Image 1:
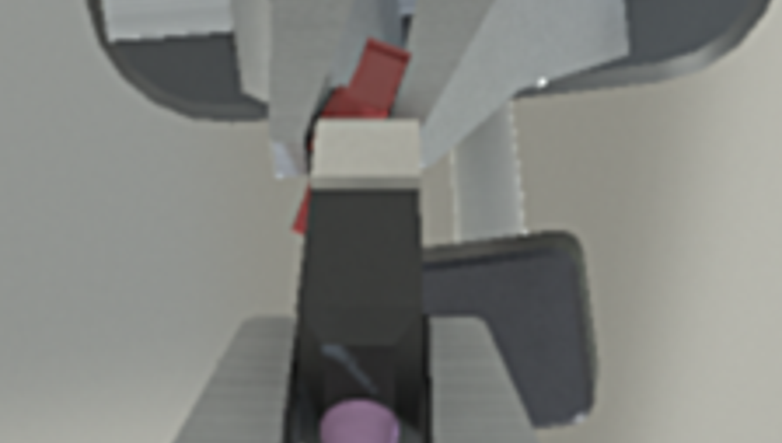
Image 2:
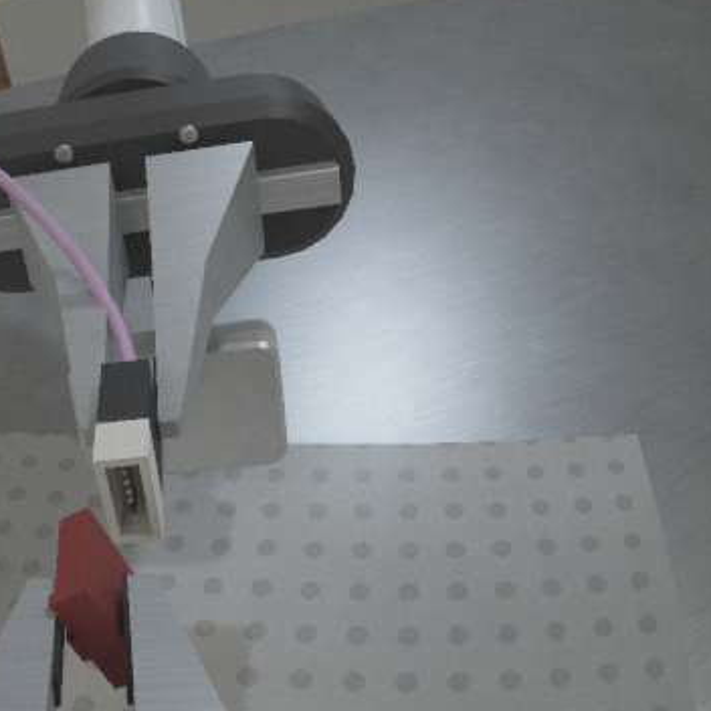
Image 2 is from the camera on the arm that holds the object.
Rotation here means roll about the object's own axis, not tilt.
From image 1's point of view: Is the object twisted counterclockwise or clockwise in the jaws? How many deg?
Clockwise, 26.8°
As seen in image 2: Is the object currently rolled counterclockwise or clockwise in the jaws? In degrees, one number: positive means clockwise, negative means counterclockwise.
-26.8
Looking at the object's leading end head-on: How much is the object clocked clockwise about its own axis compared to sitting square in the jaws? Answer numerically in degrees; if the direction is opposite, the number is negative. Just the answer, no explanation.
+26.8
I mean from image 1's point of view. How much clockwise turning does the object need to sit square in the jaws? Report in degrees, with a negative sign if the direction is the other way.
-26.8
